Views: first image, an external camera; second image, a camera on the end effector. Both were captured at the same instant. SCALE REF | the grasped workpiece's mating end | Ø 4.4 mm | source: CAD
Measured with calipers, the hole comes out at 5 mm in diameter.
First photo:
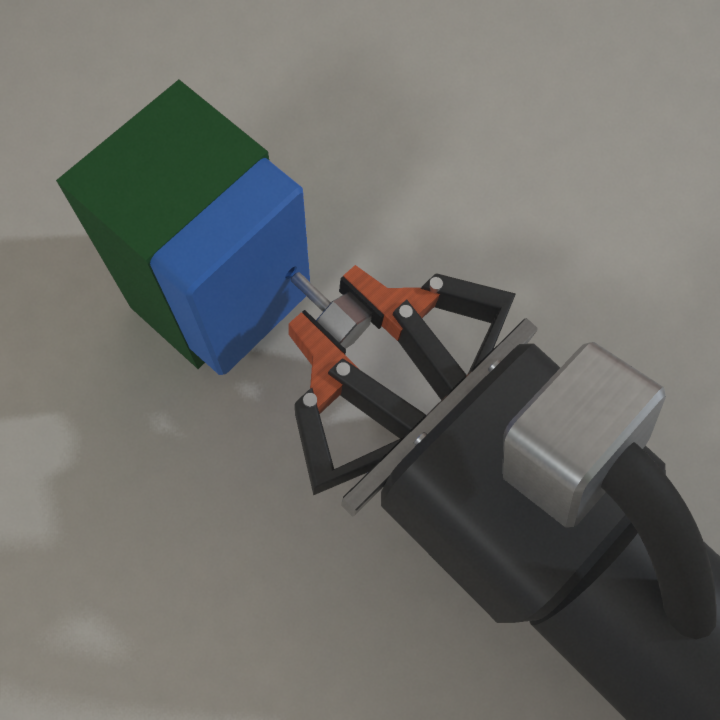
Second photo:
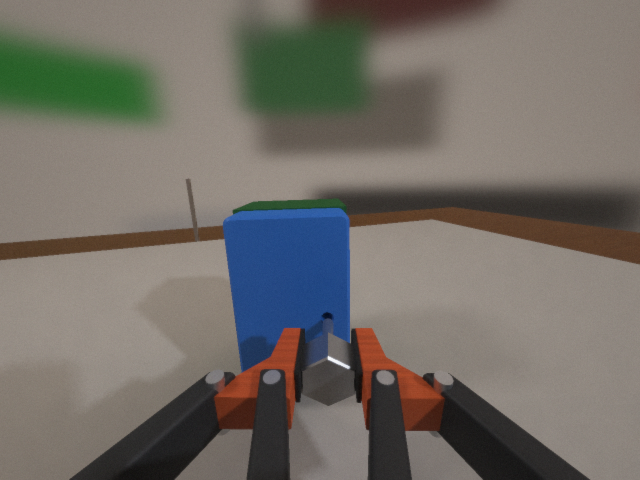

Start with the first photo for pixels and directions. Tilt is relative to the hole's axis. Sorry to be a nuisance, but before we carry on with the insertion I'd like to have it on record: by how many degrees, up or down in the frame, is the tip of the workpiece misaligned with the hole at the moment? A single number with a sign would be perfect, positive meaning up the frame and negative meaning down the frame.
+3.5°

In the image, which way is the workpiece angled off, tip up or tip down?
Tip up

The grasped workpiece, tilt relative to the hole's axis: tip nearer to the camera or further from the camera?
nearer

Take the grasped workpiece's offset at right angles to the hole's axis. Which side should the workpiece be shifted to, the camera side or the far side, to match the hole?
The camera side, 1 mm.
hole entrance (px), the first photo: (290, 273)
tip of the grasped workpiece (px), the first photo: (294, 276)
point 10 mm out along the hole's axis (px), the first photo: (311, 290)
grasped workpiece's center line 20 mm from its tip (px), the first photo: (334, 314)
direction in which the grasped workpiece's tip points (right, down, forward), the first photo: [-0.71, -0.68, 0.18]
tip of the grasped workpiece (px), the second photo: (328, 322)
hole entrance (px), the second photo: (326, 318)
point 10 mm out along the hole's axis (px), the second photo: (328, 332)
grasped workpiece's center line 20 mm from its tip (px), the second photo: (328, 358)
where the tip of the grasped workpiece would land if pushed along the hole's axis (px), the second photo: (327, 320)
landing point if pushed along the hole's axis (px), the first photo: (291, 273)
